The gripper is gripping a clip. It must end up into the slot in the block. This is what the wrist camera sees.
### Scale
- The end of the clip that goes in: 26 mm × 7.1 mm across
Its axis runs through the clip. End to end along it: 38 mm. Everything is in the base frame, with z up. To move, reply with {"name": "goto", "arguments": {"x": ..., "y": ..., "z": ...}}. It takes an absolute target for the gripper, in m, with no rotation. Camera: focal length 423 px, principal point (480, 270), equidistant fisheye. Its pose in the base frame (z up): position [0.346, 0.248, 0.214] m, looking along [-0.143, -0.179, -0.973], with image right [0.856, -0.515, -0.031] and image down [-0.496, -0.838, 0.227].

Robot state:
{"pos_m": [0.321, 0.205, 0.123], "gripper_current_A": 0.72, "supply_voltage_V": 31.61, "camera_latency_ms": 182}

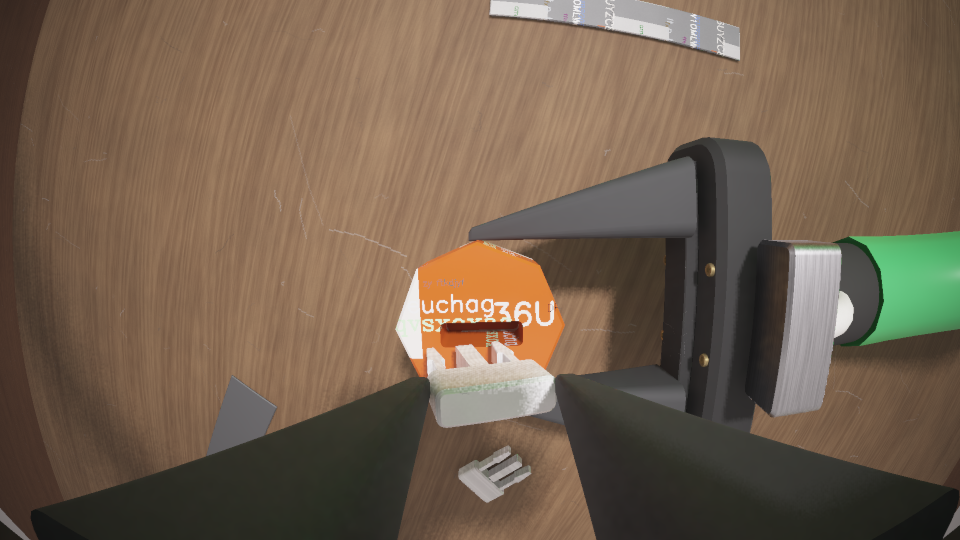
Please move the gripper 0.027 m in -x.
{"name": "goto", "arguments": {"x": 0.294, "y": 0.205, "z": 0.123}}
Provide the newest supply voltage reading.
31.61 V
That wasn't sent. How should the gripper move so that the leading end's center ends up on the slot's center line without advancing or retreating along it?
{"name": "goto", "arguments": {"x": 0.328, "y": 0.206, "z": 0.122}}
